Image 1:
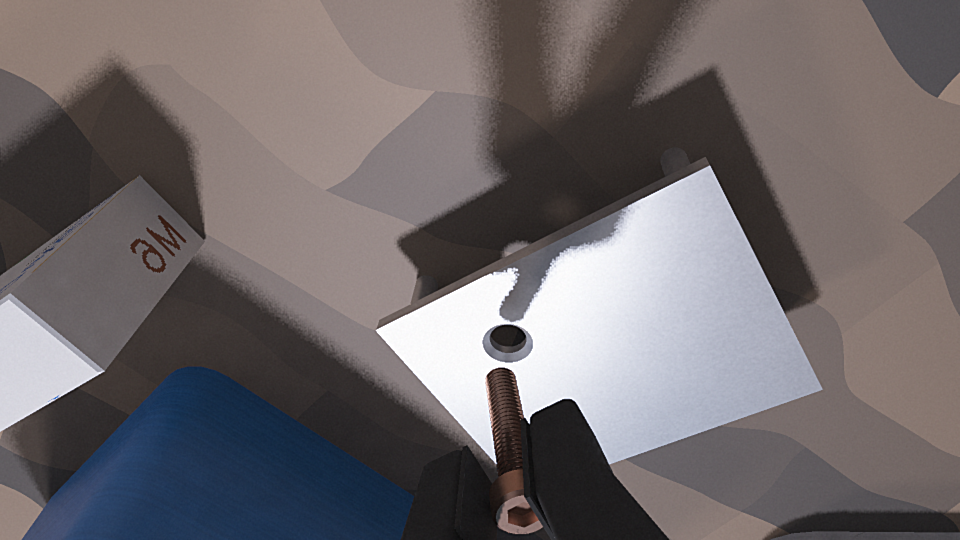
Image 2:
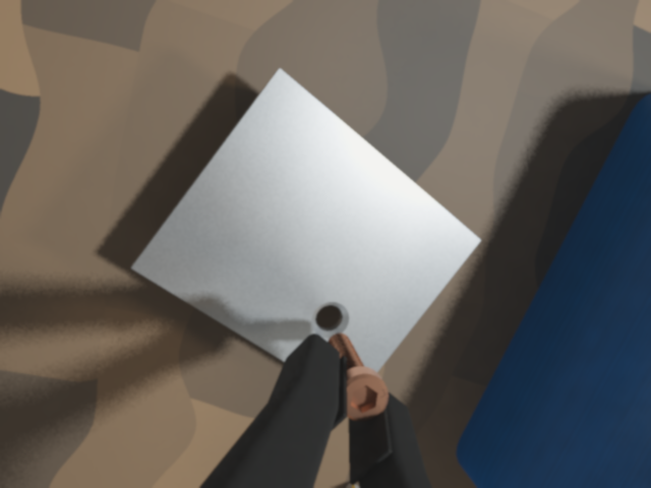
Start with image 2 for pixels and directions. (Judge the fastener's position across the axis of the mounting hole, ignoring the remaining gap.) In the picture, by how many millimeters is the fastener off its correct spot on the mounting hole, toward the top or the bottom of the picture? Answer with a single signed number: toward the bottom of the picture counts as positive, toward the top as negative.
+1.3 mm

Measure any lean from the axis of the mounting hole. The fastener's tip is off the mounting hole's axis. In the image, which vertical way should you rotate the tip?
Up

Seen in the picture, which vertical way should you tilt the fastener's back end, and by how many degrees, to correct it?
Down, 7.0°

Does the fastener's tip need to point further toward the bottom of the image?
No

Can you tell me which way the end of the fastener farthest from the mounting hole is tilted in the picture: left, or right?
Left

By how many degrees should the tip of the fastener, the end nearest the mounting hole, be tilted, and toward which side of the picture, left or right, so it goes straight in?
7.0° to the left

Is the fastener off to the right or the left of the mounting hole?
It's off to the left.
